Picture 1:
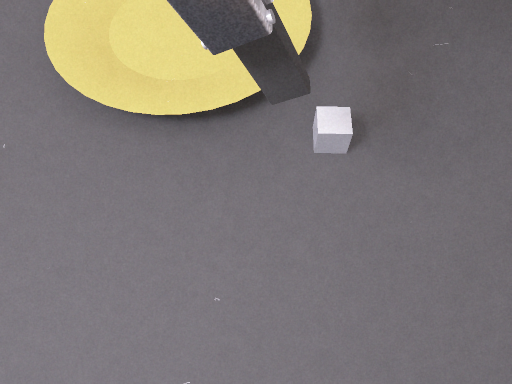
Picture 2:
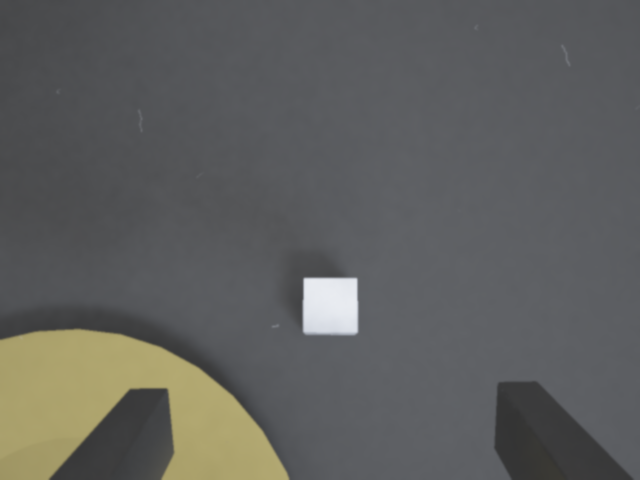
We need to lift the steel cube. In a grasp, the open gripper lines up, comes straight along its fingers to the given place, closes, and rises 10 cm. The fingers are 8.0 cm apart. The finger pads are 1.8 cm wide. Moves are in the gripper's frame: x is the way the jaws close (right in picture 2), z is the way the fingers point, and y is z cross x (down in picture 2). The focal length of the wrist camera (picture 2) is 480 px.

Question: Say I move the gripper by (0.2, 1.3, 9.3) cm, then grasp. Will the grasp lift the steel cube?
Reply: Yes

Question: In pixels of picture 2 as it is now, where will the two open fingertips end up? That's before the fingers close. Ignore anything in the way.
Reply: (245, 330) and (426, 326)

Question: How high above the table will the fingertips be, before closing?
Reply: 0.9 cm

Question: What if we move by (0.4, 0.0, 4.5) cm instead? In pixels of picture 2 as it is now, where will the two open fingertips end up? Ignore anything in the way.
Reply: (224, 346) and (460, 341)

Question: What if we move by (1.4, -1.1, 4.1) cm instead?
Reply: (249, 320) and (495, 315)

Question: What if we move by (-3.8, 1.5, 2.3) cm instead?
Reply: (75, 425) and (339, 421)

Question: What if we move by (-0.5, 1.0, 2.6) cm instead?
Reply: (186, 404) and (449, 399)

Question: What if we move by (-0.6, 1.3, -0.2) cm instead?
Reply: (148, 472) and (470, 467)

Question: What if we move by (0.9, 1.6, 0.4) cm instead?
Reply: (214, 468) and (521, 464)
